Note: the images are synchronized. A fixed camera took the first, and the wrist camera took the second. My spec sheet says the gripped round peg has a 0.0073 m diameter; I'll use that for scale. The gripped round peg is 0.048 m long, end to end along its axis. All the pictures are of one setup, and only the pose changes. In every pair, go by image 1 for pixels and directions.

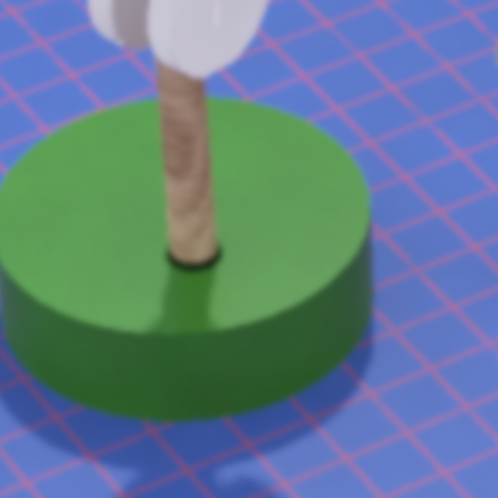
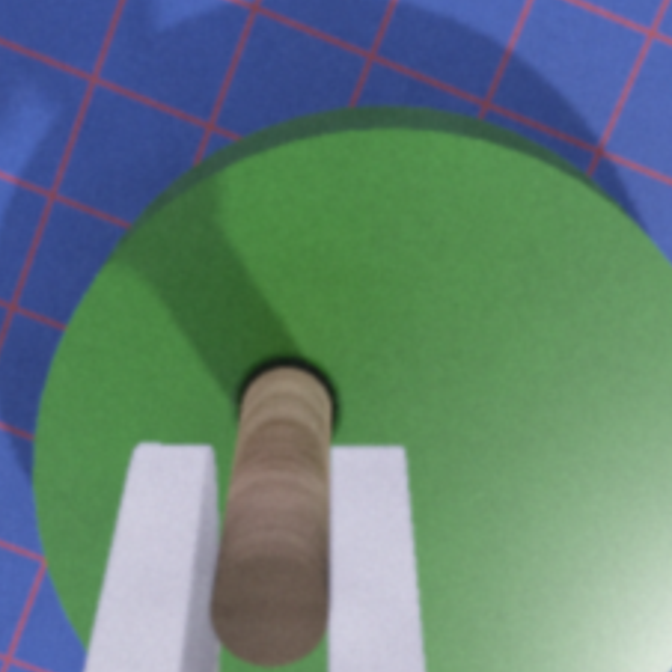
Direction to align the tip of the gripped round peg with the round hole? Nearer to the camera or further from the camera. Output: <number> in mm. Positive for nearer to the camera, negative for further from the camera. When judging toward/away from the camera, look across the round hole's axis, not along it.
0

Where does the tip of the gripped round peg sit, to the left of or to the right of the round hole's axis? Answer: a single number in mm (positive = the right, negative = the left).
0

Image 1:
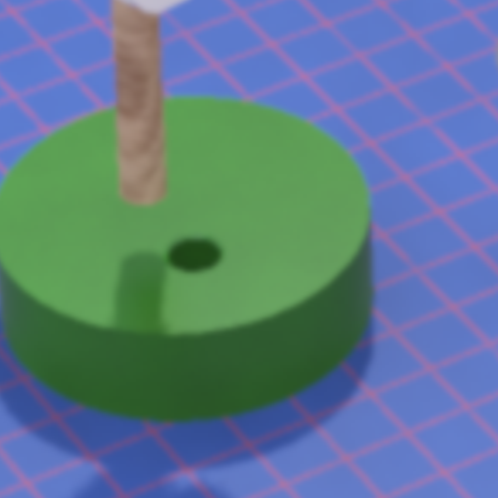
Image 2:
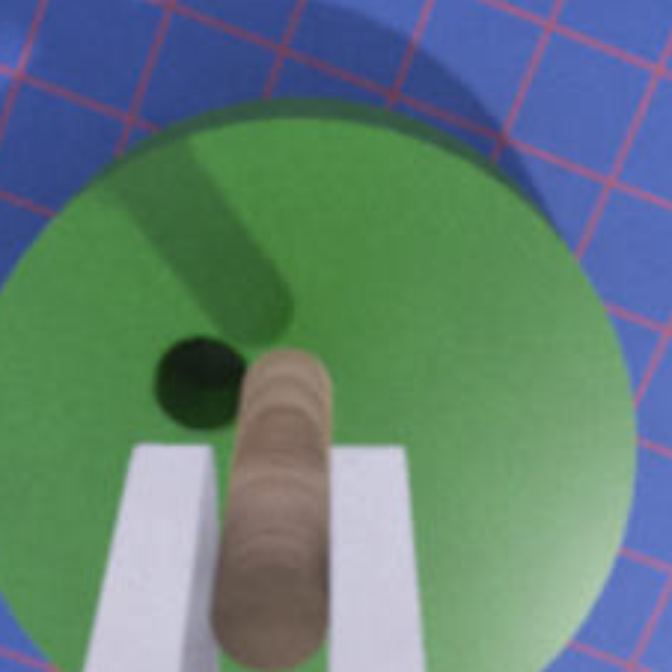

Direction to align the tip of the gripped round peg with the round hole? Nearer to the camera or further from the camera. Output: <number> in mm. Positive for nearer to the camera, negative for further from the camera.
4

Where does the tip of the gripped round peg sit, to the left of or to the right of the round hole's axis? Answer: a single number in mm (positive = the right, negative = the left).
-7

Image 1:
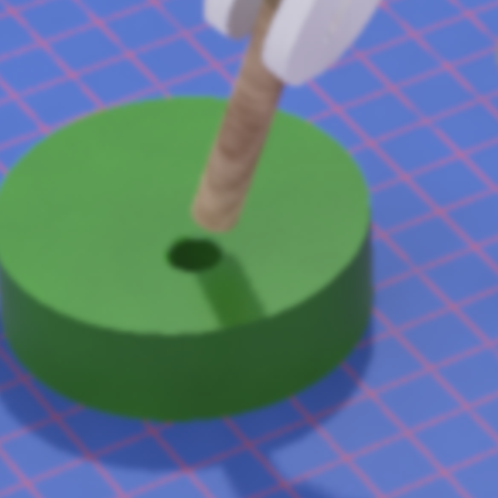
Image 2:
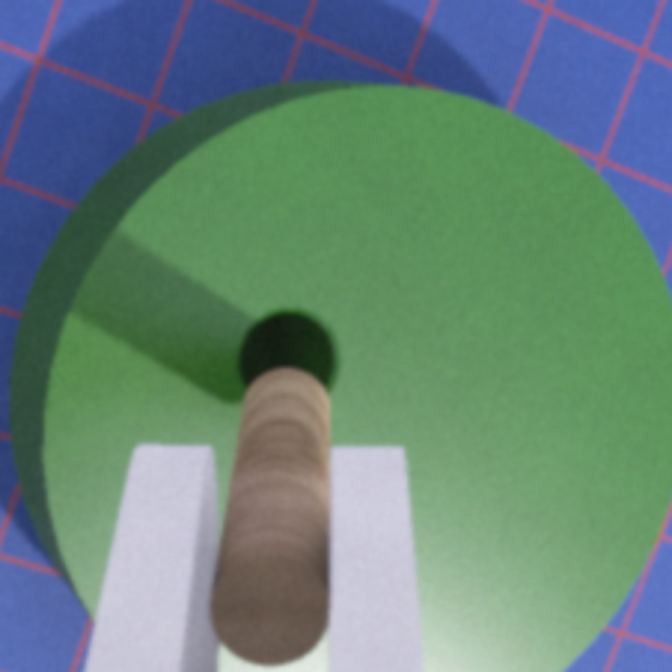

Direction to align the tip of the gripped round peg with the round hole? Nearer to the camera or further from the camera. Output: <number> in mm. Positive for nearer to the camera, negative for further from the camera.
1

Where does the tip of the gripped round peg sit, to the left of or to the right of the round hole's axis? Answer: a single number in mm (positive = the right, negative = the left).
4

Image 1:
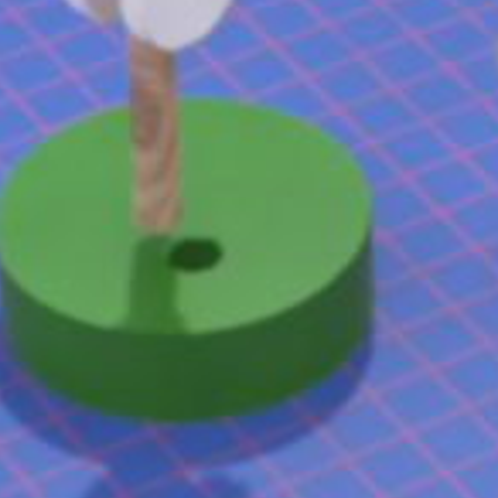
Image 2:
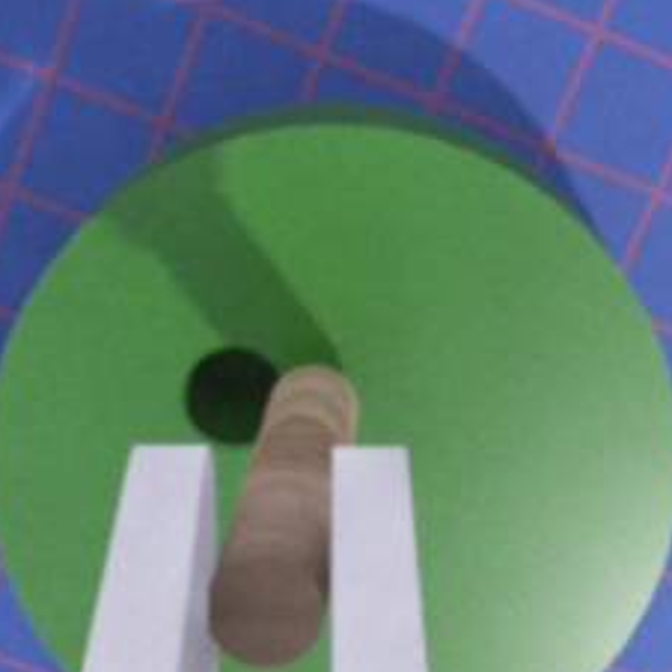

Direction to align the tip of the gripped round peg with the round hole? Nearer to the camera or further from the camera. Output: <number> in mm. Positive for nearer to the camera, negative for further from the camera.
4

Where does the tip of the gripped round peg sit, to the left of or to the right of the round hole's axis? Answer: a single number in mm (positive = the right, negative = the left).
-5

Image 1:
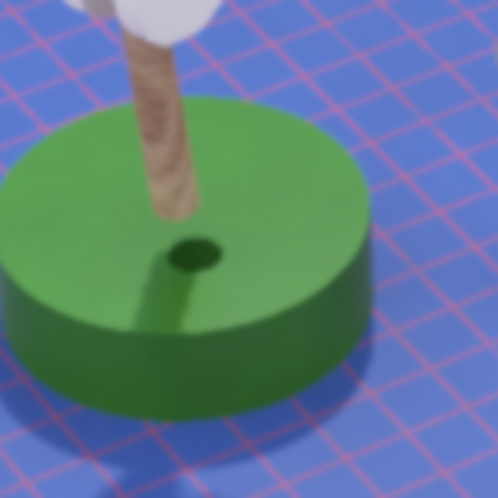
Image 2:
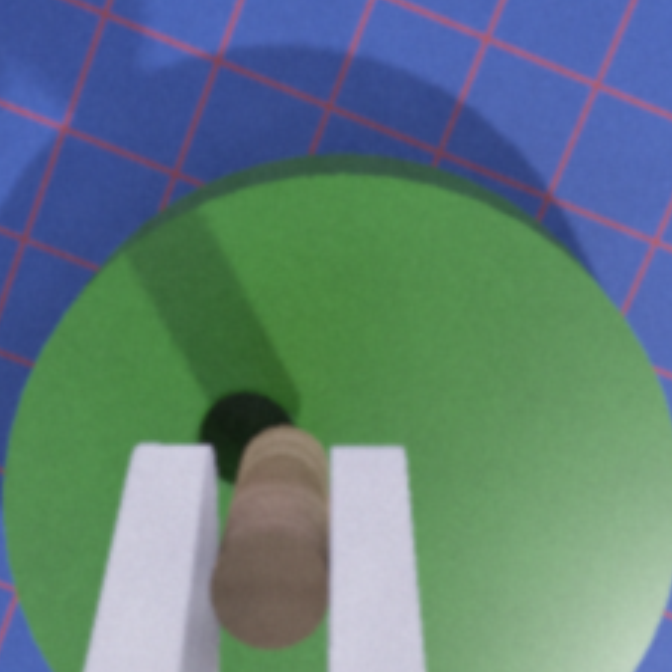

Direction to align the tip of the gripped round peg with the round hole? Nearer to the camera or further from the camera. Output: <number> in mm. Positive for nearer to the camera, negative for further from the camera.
3

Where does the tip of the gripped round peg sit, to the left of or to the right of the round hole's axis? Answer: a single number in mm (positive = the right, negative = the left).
-2

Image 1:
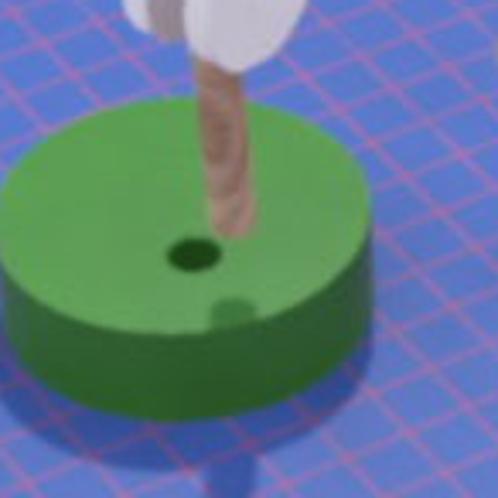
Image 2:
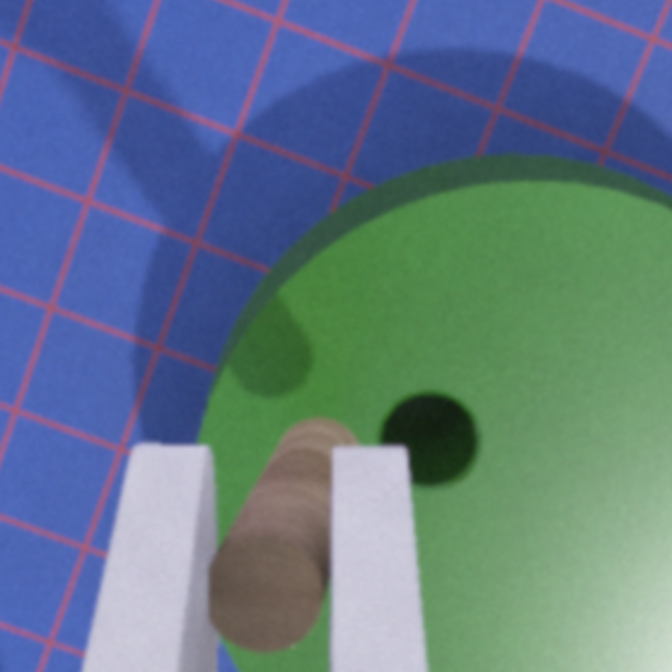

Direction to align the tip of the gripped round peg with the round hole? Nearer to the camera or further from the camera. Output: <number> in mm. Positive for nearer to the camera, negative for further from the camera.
-8

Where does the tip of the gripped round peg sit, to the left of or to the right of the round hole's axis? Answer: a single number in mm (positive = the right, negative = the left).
6
